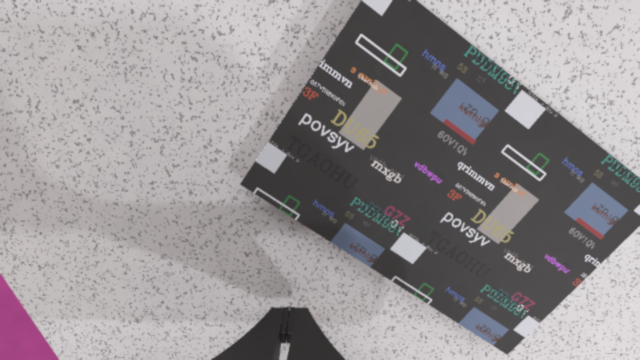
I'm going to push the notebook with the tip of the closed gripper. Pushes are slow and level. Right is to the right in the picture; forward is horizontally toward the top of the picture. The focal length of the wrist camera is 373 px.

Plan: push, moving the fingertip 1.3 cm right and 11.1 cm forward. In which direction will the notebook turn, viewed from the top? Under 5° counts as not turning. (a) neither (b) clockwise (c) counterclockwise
b

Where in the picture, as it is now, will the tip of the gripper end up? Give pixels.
(317, 59)

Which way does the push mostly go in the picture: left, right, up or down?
up

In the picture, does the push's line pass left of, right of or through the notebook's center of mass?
Left of it
